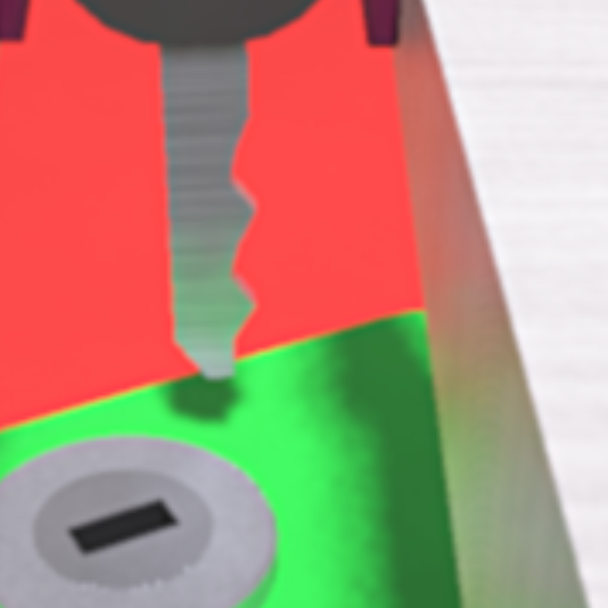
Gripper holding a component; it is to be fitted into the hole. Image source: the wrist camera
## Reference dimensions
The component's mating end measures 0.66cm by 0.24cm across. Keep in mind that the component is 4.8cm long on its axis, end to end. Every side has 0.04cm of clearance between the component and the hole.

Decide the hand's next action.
Tilt the component's tail end 2° right and 11° closer to the camera, pivoting on its lower end. Roll it 27° counterclockwise, as seen from its tail end. Shift the component 7.3 mm left and 14.5 mm closer to the camera. Then guide it straight in.
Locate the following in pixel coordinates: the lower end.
(220,370)
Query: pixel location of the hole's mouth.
(123,527)
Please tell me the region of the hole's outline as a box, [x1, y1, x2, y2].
[65, 498, 180, 556]
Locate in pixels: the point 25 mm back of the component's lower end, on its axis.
(204,52)
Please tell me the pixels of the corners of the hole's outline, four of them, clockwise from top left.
(65,529), (161,498), (180,524), (83,556)
